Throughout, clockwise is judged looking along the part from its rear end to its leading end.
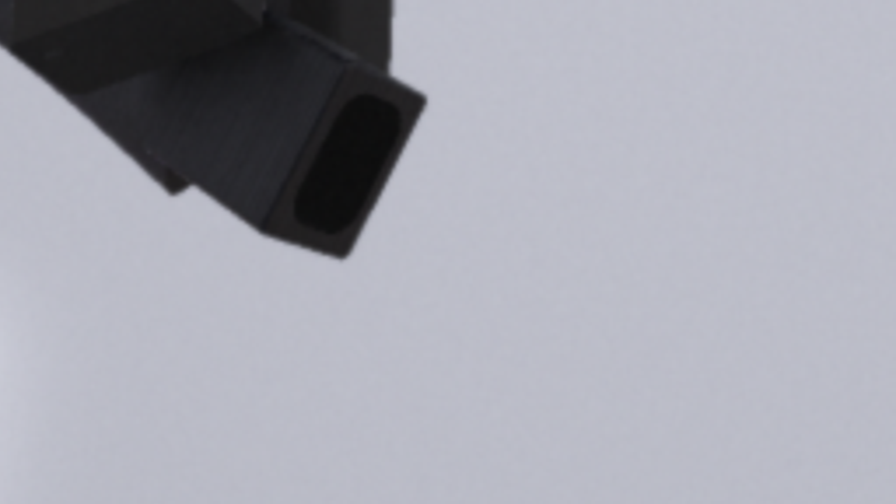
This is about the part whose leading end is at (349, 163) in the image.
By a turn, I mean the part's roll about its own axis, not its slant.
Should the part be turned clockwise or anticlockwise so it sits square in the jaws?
anticlockwise
